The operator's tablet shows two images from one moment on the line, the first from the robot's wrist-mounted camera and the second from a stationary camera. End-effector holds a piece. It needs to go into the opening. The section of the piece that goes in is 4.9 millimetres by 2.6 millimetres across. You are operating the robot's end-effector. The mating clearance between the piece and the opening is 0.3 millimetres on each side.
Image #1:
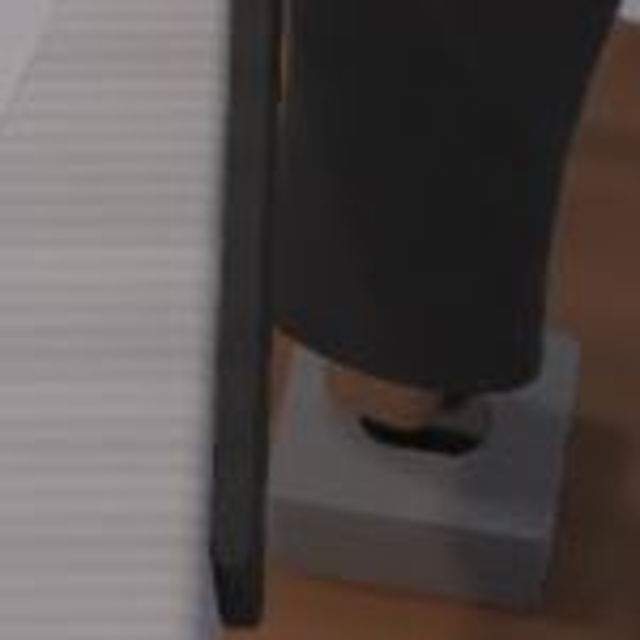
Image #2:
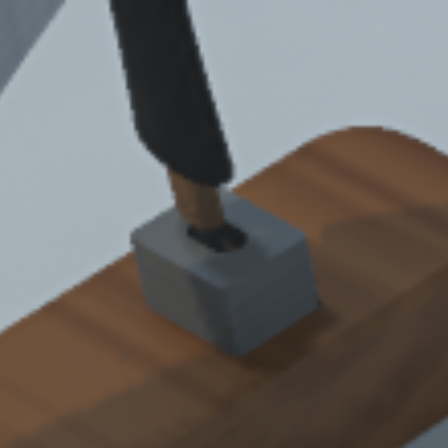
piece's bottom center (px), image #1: (382, 392)
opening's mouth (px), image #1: (425, 414)
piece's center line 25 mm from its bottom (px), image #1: (428, 103)
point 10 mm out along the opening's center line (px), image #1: (431, 298)
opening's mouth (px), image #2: (217, 234)
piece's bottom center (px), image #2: (200, 213)
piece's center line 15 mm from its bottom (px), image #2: (164, 66)
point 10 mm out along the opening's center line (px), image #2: (193, 131)
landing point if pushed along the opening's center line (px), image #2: (203, 225)
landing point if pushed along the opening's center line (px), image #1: (381, 404)
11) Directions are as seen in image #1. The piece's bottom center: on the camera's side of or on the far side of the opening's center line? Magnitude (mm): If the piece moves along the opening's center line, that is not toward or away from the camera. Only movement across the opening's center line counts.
0 mm
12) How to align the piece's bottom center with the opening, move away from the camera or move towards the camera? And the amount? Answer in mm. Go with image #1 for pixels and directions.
0 mm
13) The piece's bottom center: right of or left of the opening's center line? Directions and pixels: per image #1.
left
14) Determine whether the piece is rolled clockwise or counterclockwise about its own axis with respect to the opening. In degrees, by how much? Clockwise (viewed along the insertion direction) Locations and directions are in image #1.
clockwise, 8°
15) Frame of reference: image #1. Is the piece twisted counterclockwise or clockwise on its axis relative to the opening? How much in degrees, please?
clockwise, 8°
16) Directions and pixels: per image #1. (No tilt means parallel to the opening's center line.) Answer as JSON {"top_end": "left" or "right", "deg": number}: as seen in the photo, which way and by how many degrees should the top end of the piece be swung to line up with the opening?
{"top_end": "left", "deg": 3}
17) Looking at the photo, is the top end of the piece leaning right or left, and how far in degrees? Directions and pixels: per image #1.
Right, 3°
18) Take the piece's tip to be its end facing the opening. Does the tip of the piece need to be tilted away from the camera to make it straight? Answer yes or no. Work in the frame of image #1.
no
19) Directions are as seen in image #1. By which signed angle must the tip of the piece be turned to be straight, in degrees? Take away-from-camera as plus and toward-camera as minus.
-3°
